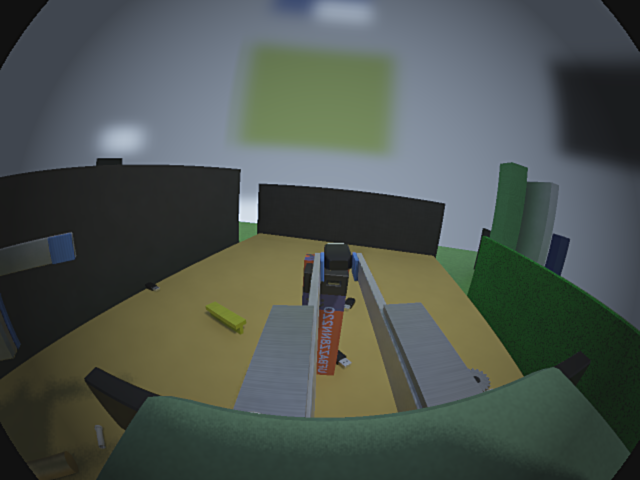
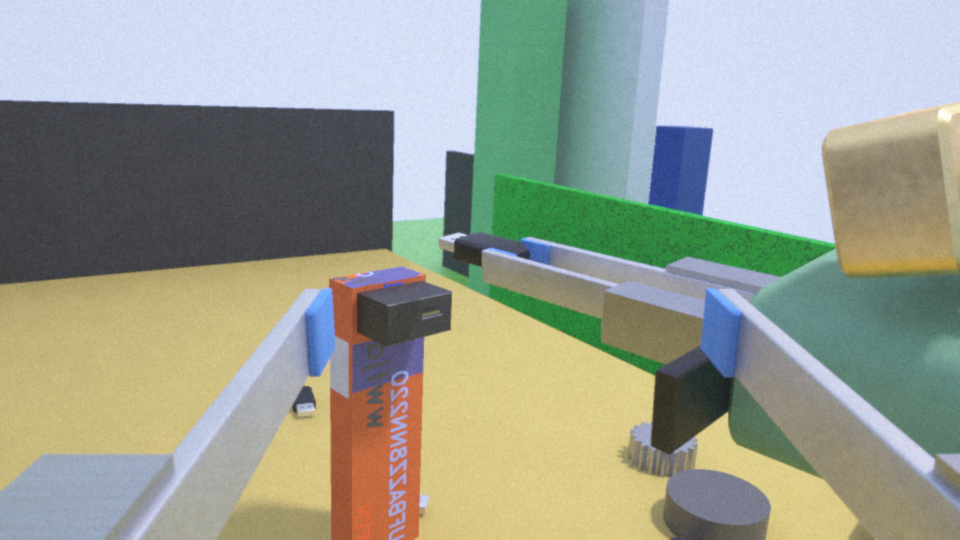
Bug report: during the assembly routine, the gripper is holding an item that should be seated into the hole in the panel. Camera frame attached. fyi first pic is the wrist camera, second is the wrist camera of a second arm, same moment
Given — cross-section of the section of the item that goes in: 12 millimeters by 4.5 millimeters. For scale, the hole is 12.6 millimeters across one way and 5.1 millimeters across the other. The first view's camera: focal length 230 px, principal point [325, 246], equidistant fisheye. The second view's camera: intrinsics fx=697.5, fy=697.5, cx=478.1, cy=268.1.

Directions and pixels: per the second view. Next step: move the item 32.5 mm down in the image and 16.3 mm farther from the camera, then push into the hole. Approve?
Not yet. Twist the item 5° clockwise, as seen from its tail end. Then make that move, and slide it straight in.

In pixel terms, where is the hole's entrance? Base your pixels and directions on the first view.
[333, 283]

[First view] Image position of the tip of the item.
[335, 245]

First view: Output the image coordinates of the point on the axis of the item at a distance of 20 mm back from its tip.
[336, 253]

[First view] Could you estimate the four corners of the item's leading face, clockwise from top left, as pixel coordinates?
[327, 242], [343, 242], [343, 248], [327, 248]

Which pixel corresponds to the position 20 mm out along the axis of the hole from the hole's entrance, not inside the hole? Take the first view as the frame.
[334, 294]

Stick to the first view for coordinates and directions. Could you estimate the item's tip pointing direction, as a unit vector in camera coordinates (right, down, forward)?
[0.00, -0.27, 0.96]

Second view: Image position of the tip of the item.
[448, 240]

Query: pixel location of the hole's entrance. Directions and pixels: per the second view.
[432, 311]

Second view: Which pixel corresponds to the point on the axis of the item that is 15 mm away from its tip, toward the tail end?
[472, 246]

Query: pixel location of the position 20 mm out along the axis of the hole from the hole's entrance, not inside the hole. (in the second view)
[461, 323]

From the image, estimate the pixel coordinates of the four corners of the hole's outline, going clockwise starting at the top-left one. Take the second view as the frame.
[422, 309], [443, 304], [443, 314], [421, 319]

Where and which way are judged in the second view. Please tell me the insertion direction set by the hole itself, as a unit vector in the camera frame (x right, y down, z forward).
[-0.68, -0.21, 0.70]

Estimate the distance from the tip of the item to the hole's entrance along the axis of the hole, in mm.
12.3

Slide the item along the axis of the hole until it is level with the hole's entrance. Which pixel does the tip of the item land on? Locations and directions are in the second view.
[430, 235]

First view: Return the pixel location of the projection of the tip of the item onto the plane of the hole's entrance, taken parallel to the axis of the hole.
[335, 241]
